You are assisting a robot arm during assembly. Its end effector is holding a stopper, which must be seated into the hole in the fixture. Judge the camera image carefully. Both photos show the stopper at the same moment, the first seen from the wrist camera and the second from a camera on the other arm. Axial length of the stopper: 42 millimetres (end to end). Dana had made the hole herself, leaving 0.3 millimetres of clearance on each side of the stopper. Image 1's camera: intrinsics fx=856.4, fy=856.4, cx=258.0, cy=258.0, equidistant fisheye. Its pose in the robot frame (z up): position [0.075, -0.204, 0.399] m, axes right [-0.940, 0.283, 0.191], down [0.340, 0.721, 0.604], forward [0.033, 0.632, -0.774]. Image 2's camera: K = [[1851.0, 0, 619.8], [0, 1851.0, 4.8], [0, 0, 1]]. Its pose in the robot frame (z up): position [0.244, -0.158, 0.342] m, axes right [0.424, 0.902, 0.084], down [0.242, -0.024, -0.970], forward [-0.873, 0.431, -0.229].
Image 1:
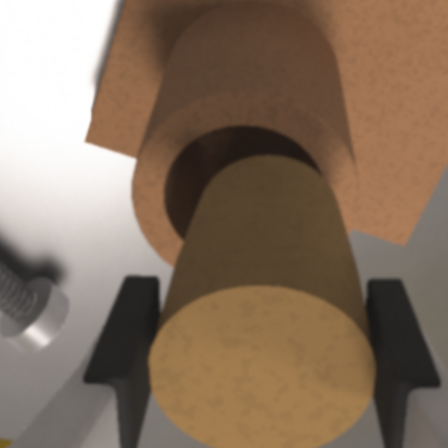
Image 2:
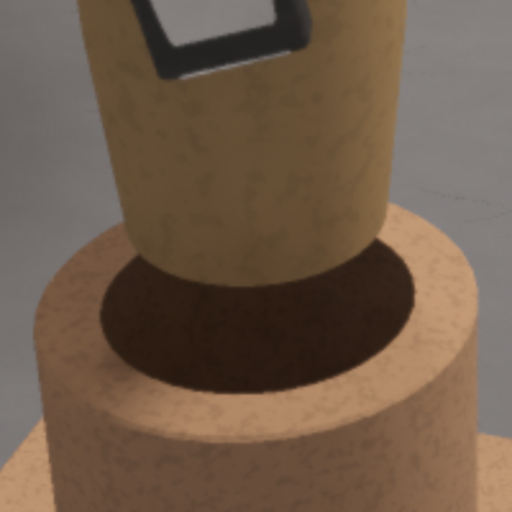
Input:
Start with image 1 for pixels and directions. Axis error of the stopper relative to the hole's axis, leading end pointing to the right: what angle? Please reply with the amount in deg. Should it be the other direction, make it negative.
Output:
+1

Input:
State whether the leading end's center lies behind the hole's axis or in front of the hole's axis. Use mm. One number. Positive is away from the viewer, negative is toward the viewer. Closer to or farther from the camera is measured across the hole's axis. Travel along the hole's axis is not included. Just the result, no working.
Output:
-0.2
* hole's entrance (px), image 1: x=244, y=199
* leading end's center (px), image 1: x=269, y=218
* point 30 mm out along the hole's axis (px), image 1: x=237, y=295
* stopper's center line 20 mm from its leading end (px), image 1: x=266, y=284
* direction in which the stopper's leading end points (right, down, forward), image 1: [0.03, -0.55, 0.83]
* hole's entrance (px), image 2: x=260, y=297
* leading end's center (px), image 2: x=258, y=211
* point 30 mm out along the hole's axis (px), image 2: x=243, y=22
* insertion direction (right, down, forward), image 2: [-0.04, 0.90, 0.44]
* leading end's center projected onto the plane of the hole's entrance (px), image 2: x=261, y=271
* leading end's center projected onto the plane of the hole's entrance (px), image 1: x=269, y=199
